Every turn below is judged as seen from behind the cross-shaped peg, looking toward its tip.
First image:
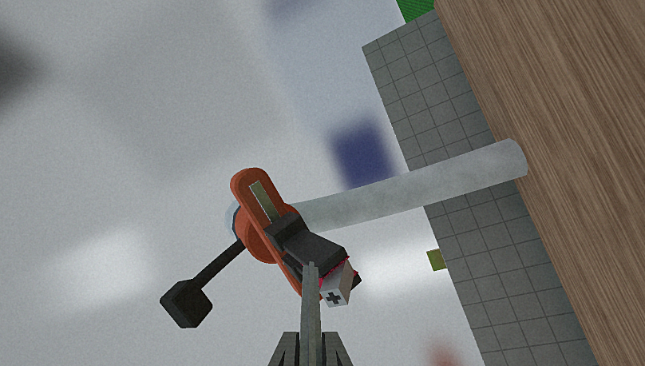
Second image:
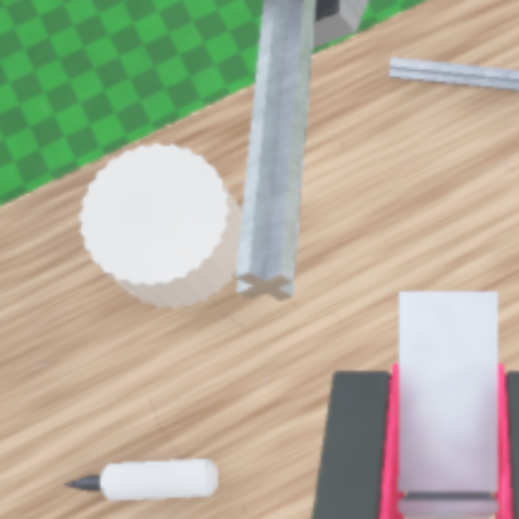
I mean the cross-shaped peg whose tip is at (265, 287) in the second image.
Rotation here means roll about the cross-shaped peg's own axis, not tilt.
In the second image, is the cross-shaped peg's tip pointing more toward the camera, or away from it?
toward
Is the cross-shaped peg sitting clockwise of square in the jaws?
yes
